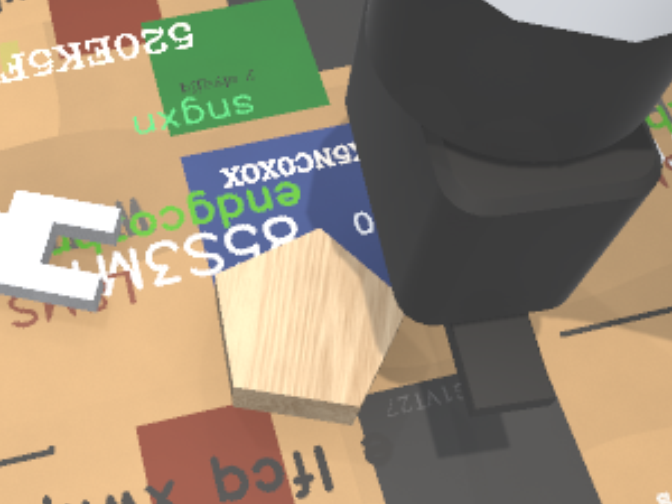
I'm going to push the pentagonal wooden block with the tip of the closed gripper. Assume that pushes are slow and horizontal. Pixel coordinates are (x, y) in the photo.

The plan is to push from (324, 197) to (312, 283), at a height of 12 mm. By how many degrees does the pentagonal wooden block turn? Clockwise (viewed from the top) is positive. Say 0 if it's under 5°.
0
